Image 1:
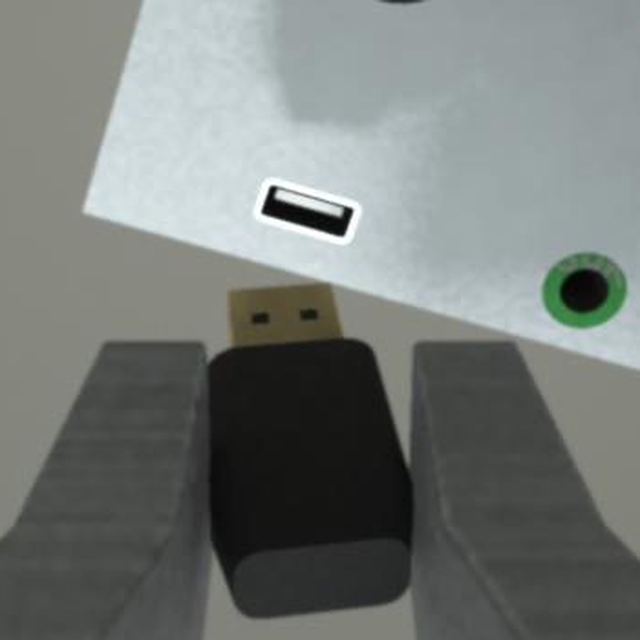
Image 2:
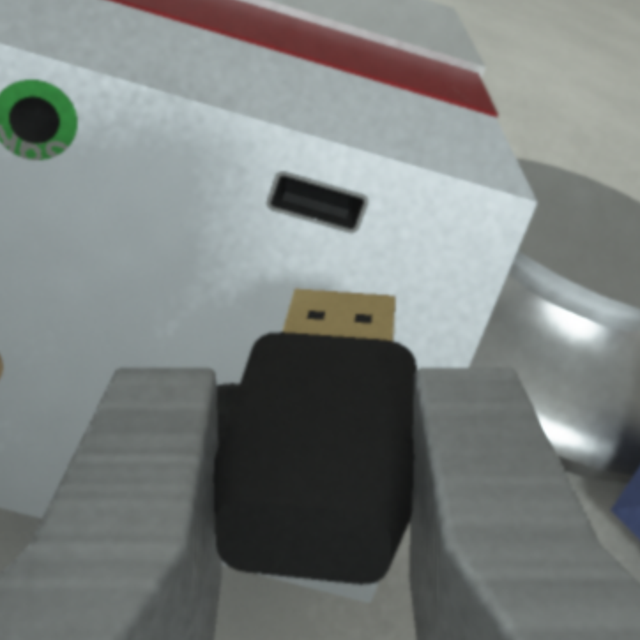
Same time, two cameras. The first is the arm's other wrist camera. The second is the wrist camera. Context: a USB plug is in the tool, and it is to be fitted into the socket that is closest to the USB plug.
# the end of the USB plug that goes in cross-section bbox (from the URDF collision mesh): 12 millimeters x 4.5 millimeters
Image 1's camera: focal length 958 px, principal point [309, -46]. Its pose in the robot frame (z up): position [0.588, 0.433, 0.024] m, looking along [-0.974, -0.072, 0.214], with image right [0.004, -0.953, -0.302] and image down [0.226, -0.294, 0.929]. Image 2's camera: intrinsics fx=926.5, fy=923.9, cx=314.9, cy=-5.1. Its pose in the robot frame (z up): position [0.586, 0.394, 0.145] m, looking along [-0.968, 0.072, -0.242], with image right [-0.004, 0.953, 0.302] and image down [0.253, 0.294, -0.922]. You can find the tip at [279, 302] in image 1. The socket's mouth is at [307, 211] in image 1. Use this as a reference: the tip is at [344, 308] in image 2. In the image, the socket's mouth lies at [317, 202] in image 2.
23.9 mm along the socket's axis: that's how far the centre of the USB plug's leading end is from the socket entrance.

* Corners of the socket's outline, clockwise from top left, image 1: [269, 182], [356, 207], [345, 239], [258, 215]
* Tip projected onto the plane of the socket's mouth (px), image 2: [340, 211]
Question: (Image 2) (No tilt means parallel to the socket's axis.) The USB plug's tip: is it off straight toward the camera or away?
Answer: Away, by 3°.
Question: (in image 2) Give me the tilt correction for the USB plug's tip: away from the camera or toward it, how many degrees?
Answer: Toward the camera, 3°
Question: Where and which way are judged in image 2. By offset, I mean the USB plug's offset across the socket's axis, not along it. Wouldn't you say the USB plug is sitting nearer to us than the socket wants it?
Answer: No
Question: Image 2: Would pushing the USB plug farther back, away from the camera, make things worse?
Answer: Yes
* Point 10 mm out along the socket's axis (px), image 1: [307, 249]
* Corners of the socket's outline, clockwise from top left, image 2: [280, 173], [365, 198], [354, 230], [269, 205]
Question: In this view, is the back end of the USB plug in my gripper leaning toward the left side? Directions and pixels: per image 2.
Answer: Yes
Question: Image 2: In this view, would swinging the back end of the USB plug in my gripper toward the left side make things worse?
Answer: Yes
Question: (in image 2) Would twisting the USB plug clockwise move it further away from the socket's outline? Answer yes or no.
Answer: No
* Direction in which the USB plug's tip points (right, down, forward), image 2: [0.13, -0.20, 0.97]
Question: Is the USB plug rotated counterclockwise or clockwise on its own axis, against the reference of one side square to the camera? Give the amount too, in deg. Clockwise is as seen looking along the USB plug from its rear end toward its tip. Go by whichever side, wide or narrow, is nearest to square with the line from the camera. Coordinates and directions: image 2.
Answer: Counterclockwise, 9 degrees
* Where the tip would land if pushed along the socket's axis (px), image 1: [284, 202]
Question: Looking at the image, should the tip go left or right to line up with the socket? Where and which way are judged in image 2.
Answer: Left
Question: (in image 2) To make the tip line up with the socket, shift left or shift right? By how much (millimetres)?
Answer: Left, 3.2 mm
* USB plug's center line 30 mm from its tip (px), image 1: [314, 520]
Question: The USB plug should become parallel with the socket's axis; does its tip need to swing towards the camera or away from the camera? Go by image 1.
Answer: Away
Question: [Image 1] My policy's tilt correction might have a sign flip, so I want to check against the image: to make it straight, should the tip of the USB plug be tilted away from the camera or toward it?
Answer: The tip should be tilted away from the camera.
